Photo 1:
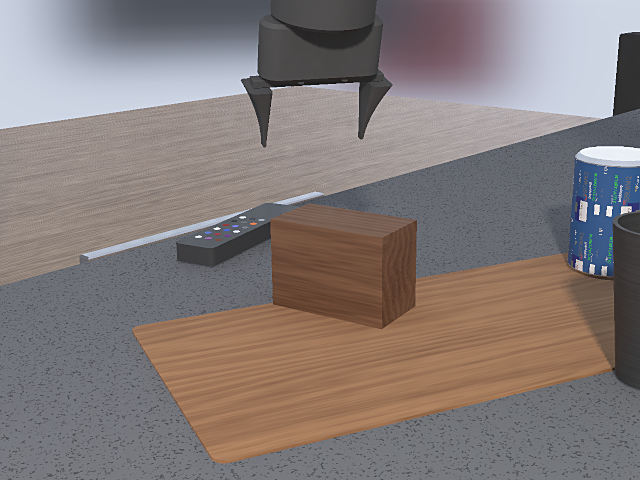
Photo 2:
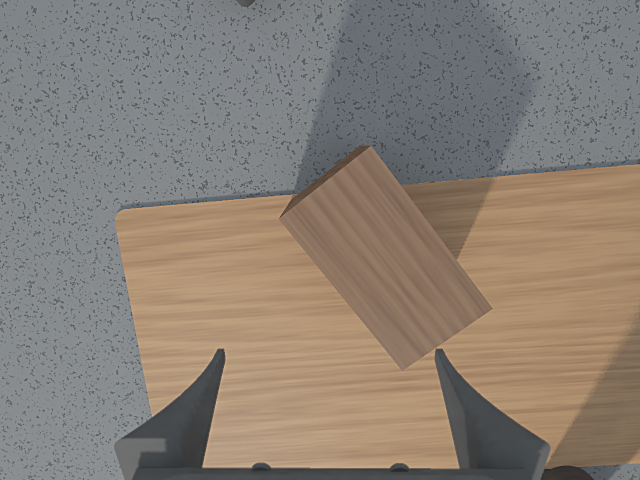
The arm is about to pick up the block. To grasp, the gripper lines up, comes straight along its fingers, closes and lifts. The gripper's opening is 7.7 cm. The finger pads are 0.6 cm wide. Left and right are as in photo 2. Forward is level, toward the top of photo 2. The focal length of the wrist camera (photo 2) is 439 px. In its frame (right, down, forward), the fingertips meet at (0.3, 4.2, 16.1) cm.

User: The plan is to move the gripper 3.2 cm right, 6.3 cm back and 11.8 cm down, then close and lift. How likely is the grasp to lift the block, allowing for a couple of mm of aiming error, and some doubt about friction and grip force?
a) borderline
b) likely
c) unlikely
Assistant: c

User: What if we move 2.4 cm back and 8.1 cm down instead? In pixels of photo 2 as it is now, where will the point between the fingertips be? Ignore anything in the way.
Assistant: (328, 326)

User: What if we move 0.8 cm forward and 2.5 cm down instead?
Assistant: (329, 308)

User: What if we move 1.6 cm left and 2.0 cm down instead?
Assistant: (291, 330)

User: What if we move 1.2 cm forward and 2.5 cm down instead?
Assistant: (329, 300)
